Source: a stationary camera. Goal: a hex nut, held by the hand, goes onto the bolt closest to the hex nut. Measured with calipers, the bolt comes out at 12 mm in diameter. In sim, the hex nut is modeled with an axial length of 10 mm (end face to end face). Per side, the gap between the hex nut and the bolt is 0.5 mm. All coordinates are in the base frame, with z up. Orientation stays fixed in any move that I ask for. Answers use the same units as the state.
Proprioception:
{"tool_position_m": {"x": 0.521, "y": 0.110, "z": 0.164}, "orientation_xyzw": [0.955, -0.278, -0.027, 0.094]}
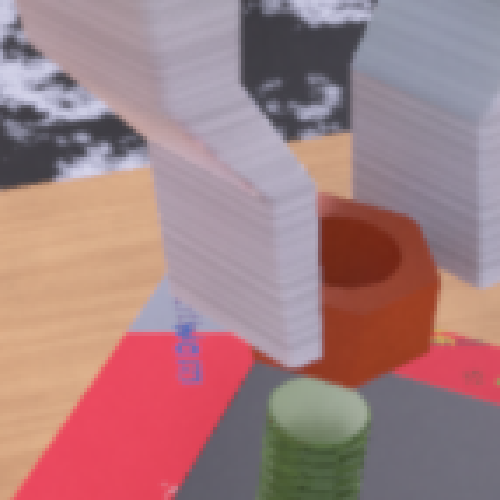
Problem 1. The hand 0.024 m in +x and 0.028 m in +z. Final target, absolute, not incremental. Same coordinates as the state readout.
{"x": 0.545, "y": 0.110, "z": 0.192}
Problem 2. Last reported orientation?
[0.955, -0.278, -0.027, 0.094]
